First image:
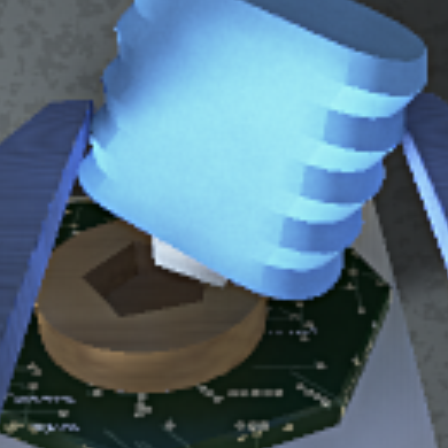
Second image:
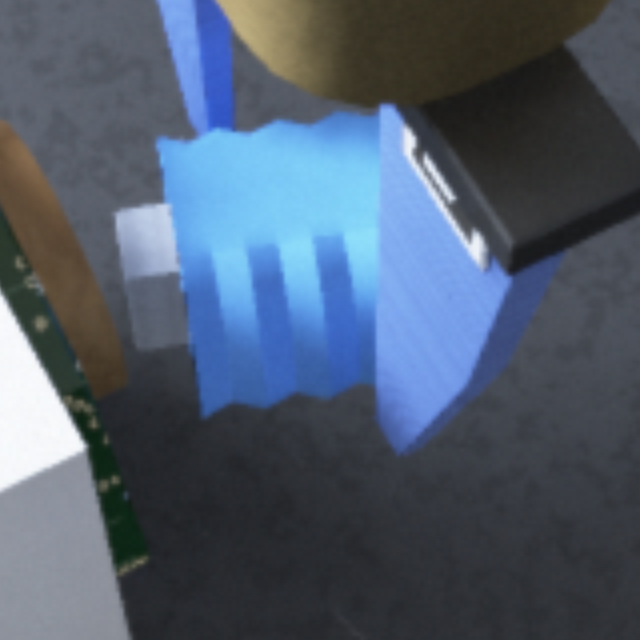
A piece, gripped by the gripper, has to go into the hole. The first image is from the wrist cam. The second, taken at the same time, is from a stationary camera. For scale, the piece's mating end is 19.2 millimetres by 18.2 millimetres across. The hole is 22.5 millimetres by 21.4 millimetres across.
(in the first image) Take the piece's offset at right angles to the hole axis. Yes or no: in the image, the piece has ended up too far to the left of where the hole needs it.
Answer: No

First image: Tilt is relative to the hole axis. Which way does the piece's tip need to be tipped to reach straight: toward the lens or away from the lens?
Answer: Toward the lens, by 2°.

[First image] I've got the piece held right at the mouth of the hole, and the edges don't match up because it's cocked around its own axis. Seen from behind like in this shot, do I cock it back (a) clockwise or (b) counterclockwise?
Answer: b

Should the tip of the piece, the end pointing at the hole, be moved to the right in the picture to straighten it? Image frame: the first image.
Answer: Yes

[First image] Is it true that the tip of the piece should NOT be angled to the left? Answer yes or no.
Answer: yes
